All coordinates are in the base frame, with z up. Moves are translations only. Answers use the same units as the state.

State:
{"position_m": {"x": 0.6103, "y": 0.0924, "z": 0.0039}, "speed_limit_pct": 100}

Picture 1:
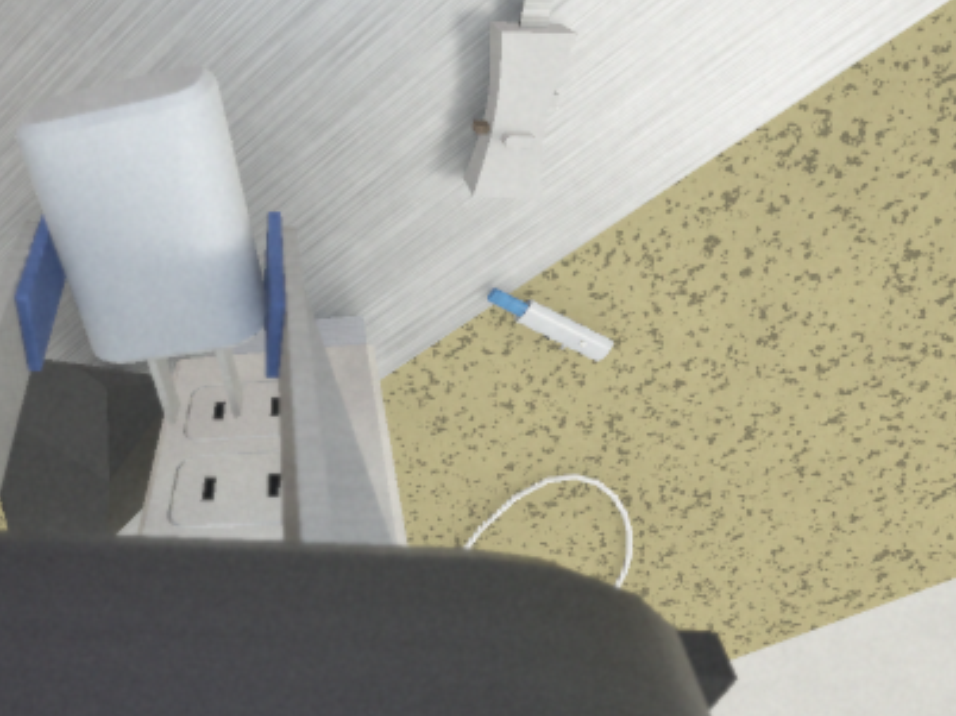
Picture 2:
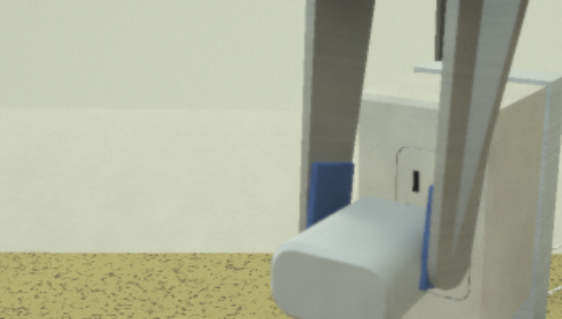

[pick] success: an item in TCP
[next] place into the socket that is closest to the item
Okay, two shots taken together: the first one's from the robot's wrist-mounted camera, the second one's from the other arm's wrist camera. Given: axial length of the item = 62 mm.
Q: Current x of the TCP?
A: 0.6103 m

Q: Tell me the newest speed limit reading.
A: 100%
